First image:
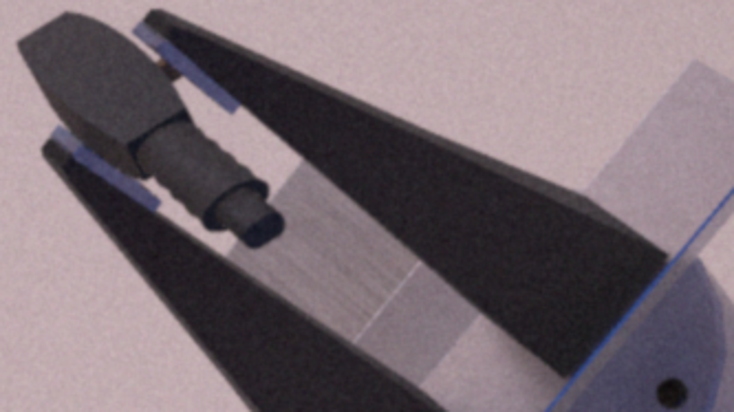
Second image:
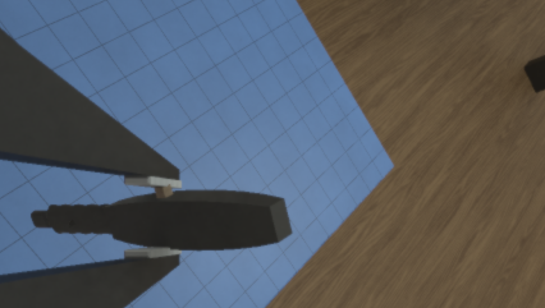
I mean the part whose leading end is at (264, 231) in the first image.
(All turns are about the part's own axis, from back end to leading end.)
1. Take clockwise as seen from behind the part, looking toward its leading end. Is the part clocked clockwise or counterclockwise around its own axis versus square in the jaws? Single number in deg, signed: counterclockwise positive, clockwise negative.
21
